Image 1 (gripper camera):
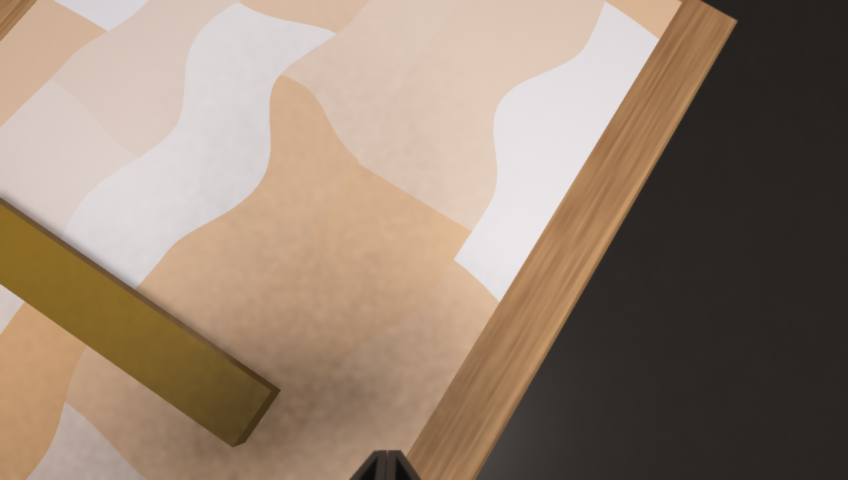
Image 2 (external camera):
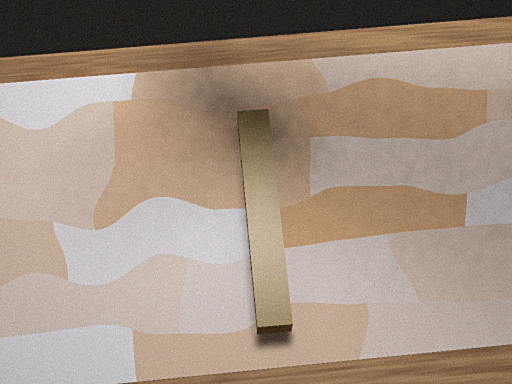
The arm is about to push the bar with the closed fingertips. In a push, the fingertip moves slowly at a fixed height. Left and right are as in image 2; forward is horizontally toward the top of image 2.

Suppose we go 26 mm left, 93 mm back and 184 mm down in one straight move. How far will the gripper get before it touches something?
About 187 mm
